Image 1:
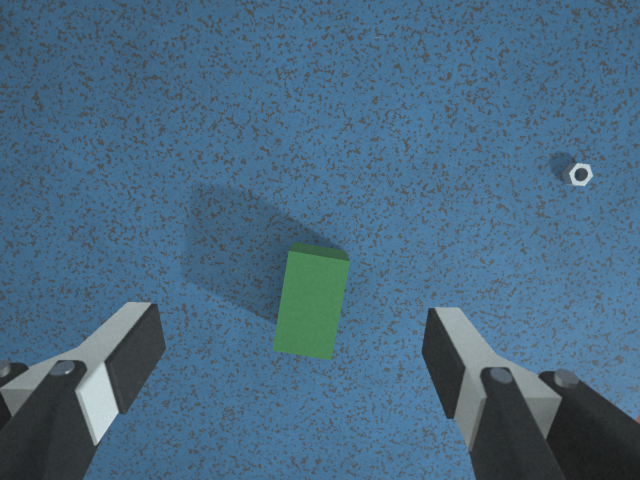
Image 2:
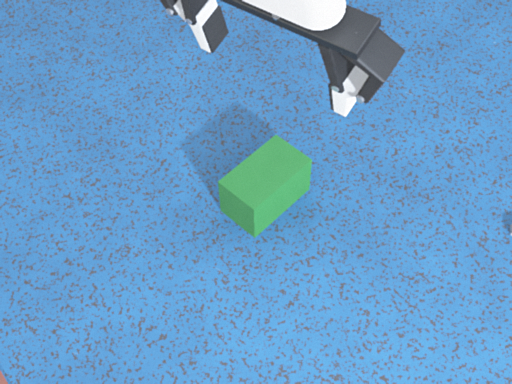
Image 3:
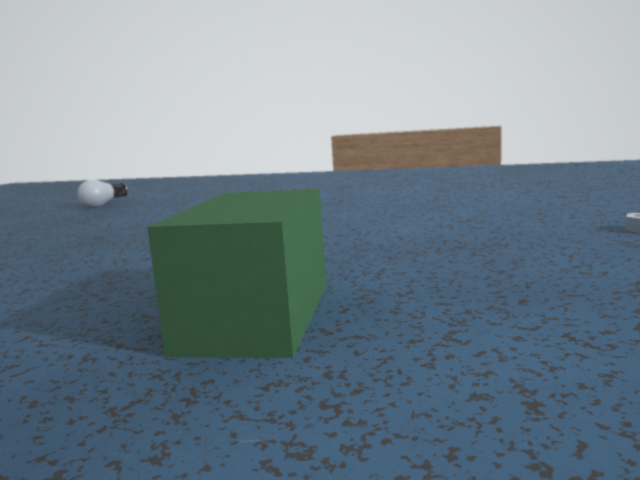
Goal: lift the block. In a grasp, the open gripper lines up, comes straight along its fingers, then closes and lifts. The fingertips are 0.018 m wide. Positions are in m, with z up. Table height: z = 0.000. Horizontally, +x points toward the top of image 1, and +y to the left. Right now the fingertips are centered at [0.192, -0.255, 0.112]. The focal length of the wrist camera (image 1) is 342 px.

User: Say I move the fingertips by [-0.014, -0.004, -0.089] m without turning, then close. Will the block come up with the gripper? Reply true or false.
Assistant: true

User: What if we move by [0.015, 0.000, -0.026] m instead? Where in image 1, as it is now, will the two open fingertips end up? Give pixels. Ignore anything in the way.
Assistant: [190, 264] and [406, 268]

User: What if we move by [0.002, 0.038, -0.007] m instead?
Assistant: [63, 312] and [310, 317]

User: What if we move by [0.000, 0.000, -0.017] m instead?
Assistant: [182, 308] and [411, 312]

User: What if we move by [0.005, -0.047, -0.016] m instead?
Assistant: [307, 295] and [538, 299]

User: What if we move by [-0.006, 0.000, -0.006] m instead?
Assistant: [171, 335] and [418, 339]

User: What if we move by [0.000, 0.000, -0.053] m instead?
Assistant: [213, 283] and [391, 286]

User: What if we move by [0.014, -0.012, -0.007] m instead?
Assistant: [205, 279] and [456, 283]

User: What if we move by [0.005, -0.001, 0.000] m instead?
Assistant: [163, 312] and [426, 317]
